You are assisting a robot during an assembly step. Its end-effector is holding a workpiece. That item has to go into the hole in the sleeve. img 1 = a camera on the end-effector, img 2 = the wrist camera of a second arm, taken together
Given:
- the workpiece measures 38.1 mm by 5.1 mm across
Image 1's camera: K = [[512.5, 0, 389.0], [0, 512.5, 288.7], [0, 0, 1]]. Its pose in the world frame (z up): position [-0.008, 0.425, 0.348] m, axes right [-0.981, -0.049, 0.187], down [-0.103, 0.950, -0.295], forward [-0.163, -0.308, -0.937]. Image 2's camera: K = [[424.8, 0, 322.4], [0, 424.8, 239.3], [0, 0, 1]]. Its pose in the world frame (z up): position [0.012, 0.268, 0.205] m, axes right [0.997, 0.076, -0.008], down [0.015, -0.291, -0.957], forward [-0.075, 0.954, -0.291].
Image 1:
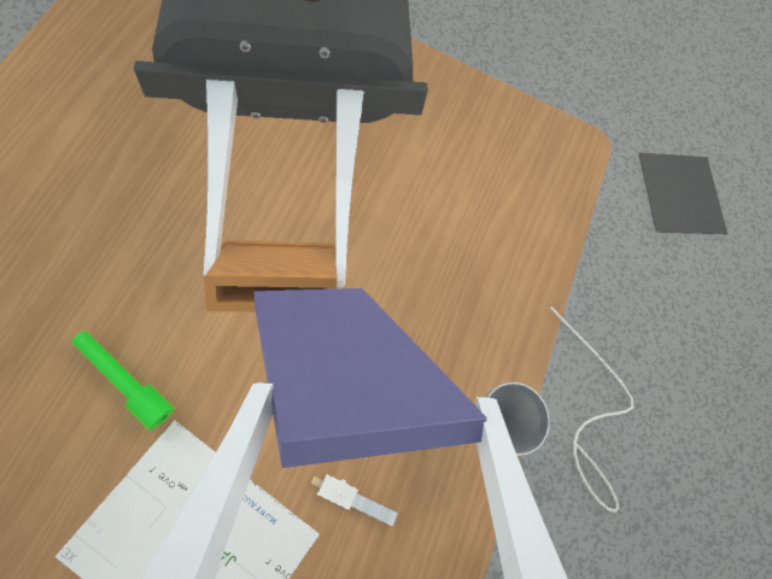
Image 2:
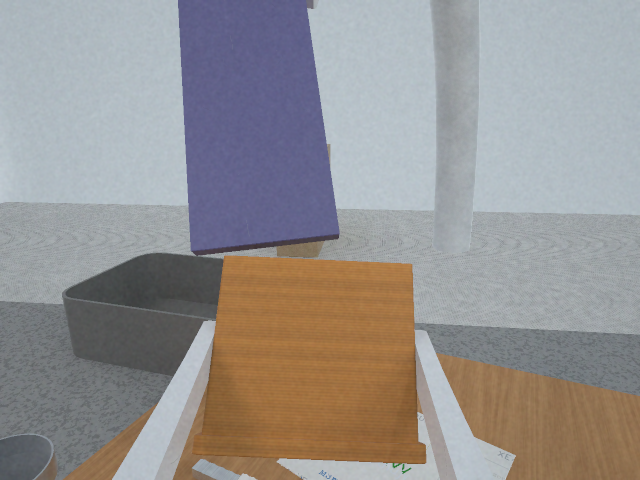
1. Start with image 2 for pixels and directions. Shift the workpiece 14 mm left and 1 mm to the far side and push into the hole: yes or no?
No. That move goes the wrong way. Tilt the workpiece's back end 10 degrees right and 5 degrees to the far side, pivoting on its tip. Shift the workpiece 14 mm right and 1 mm to the far side. Then push it straight in.
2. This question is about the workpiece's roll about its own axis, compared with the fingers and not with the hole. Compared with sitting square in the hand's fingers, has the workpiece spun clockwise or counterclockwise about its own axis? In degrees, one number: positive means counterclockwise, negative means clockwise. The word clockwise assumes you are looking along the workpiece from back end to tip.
+1
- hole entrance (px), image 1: (272, 294)
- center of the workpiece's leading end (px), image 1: (309, 296)
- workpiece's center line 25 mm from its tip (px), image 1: (321, 317)
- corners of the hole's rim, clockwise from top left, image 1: (215, 285), (326, 287), (326, 303), (216, 301)
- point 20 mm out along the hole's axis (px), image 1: (266, 316)
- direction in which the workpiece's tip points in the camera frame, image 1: [-0.29, -0.25, 0.92]
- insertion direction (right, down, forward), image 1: [-0.12, -0.34, 0.93]
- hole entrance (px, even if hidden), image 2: (318, 267)
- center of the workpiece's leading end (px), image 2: (267, 245)
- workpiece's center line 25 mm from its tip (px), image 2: (258, 158)
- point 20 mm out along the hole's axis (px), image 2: (321, 198)
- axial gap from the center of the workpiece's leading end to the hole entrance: 5 mm
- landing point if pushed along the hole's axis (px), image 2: (265, 263)
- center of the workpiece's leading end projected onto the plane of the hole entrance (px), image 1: (310, 291)
